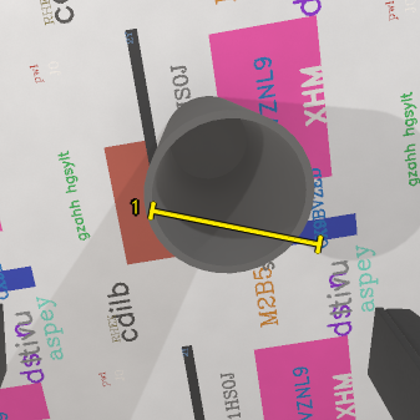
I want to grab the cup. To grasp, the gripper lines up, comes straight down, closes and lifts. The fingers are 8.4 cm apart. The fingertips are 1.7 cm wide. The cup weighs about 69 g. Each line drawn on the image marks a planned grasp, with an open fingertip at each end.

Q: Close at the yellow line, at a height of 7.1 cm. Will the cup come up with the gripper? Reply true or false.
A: false
